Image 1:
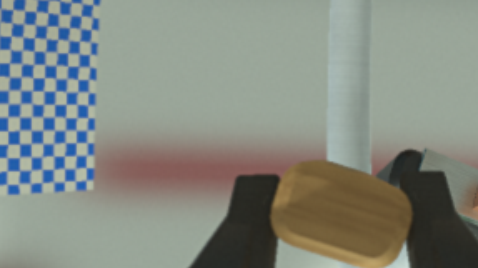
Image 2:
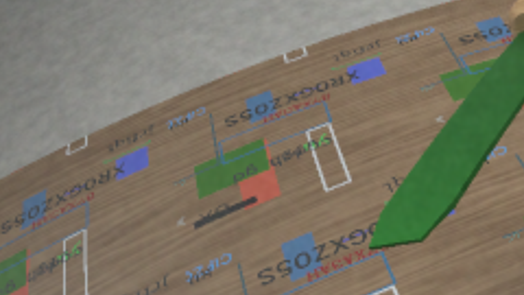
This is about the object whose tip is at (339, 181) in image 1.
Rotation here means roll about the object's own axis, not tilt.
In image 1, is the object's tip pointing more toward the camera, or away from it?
away

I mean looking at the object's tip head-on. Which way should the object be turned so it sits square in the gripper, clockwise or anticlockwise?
clockwise

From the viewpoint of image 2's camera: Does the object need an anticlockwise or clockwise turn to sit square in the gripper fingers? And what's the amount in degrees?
clockwise, 19°

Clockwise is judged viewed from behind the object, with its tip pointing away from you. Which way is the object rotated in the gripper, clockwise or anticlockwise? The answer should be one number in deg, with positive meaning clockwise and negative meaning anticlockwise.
19
